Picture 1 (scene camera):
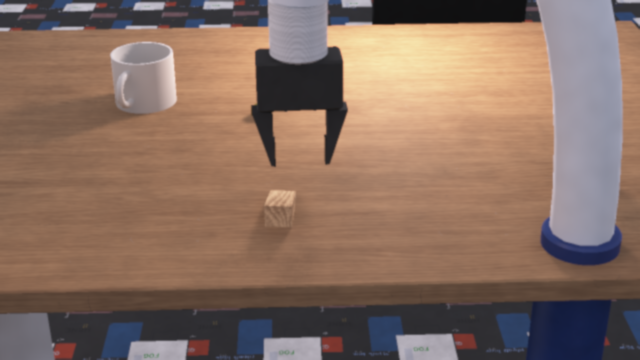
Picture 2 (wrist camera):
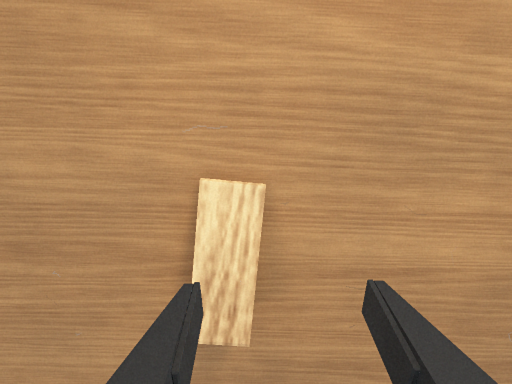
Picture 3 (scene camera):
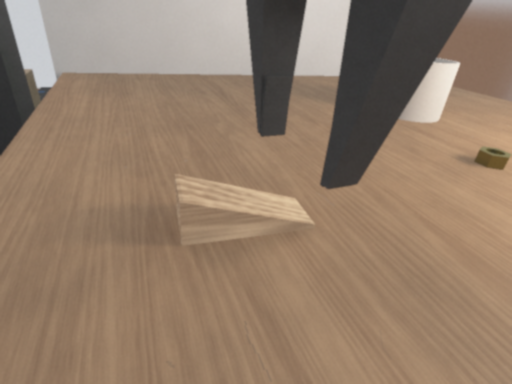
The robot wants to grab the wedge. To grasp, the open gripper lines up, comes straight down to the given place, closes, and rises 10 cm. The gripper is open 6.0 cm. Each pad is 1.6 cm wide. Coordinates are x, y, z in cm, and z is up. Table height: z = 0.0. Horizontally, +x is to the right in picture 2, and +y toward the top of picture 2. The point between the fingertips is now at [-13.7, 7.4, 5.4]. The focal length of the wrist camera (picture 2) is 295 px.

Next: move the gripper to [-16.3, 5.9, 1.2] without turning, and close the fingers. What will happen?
It's held firmly, and lifts cleanly.

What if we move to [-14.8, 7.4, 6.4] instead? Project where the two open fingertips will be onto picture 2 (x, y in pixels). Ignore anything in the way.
[165, 319] and [341, 316]
